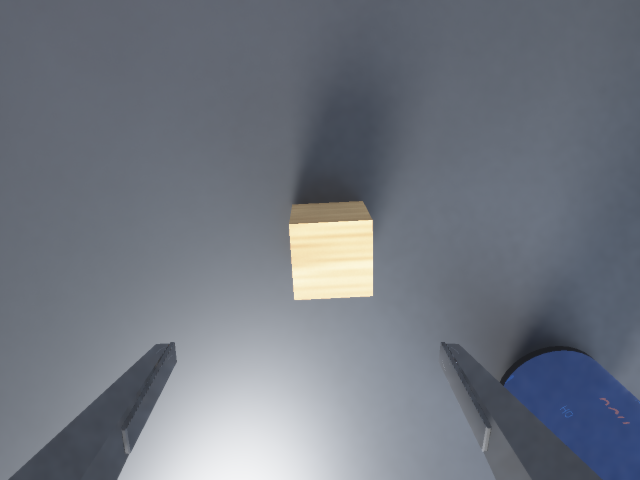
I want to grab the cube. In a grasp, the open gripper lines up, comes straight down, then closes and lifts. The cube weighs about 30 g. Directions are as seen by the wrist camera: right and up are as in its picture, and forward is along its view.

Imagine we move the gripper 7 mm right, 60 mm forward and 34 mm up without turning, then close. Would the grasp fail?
No
